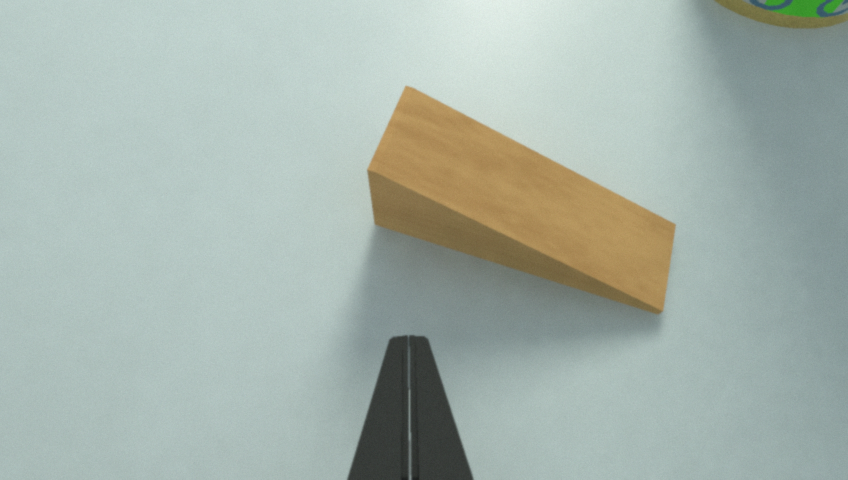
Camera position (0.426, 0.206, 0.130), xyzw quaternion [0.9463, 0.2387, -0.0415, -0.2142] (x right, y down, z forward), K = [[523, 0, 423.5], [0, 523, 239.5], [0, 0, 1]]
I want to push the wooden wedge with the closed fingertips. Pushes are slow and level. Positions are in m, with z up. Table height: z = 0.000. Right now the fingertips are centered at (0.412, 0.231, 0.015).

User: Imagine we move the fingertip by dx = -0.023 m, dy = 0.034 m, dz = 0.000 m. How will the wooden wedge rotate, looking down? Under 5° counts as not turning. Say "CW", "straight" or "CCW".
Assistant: CW

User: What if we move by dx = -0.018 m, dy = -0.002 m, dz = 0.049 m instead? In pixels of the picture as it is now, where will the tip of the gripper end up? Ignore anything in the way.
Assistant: (294, 211)

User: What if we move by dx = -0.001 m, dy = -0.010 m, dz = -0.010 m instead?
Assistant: (383, 388)

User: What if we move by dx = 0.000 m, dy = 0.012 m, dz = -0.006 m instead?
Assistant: (433, 304)

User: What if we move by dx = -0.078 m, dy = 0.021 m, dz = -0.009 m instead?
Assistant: (201, 157)

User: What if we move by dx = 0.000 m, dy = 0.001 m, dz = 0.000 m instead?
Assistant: (411, 338)
